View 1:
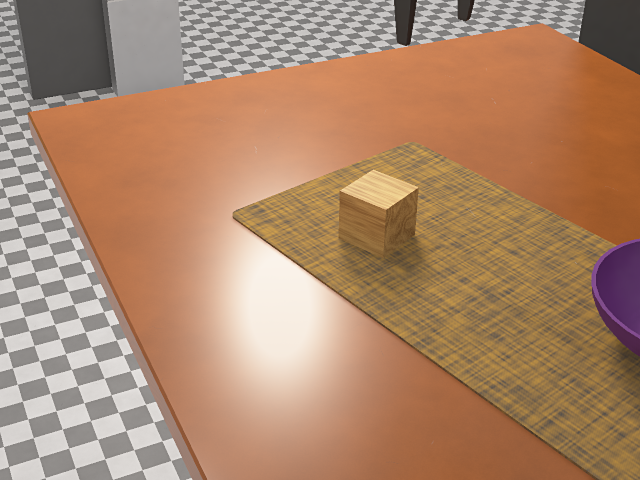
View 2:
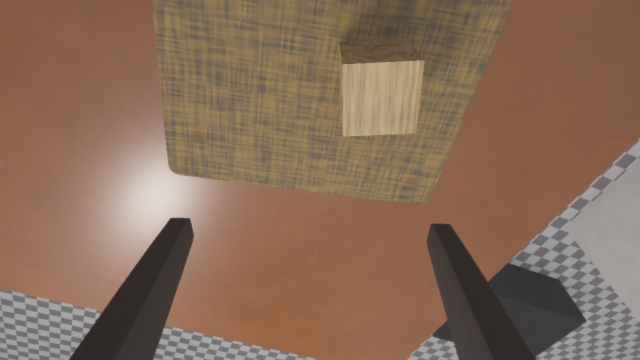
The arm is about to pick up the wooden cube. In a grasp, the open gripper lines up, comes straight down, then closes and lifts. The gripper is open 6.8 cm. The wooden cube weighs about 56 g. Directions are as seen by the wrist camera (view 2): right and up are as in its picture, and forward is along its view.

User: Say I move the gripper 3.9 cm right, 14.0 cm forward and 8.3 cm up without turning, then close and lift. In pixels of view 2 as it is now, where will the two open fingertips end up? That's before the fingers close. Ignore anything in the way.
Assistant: [323, 76] and [424, 79]

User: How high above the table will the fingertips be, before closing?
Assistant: 0.7 cm

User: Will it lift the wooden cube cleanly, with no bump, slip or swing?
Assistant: Yes
